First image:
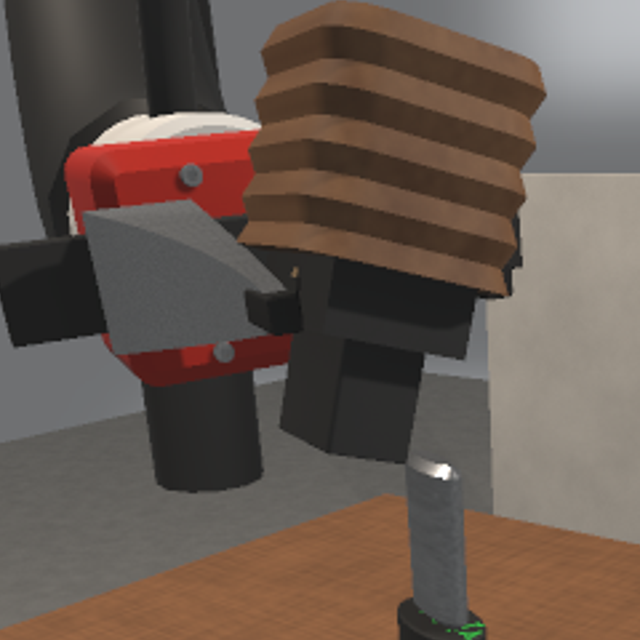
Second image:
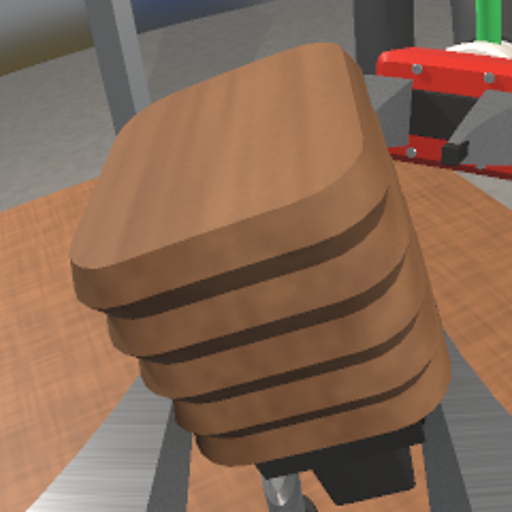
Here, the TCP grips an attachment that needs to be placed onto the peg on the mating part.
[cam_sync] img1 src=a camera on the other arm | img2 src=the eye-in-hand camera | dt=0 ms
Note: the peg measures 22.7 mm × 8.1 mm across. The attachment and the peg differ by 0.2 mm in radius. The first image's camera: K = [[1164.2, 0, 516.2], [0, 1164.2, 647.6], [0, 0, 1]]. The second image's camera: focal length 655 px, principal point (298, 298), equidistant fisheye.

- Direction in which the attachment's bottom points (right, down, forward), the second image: [0.35, 0.70, 0.63]

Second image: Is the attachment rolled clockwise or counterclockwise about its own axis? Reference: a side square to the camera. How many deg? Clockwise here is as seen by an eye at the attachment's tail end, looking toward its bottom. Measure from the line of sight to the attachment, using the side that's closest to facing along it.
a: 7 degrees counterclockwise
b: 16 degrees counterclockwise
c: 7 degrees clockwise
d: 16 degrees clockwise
d
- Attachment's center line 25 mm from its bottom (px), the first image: (360, 319)
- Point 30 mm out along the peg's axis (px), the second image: (258, 360)
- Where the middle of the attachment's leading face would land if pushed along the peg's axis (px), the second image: (368, 449)
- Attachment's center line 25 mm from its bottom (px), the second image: (330, 360)
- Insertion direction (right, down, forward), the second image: [0.09, 0.77, 0.63]

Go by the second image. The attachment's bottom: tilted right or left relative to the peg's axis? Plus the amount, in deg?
15 degrees right

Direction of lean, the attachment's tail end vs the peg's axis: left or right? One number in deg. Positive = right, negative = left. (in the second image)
-15

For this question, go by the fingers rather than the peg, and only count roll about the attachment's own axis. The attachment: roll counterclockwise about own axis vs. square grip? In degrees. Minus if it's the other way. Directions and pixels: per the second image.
1
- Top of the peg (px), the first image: (431, 457)
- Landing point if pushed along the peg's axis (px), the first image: (342, 470)

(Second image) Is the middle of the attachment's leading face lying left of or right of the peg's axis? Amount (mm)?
19.8 mm right

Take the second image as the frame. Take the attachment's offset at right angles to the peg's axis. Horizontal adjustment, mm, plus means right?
-19.8 mm
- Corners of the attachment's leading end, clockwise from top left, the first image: (277, 427), (352, 438), (408, 465), (326, 454)
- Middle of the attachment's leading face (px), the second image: (368, 435)
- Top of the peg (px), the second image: (277, 457)
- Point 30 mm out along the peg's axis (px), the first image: (423, 309)
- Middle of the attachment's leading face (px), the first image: (340, 445)

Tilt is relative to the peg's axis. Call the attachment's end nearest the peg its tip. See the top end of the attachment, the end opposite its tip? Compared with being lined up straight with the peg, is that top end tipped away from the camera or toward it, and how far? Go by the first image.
Away from the camera, 7 degrees.

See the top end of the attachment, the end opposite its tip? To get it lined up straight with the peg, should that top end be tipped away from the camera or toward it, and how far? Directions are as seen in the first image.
Toward the camera, 7 degrees.
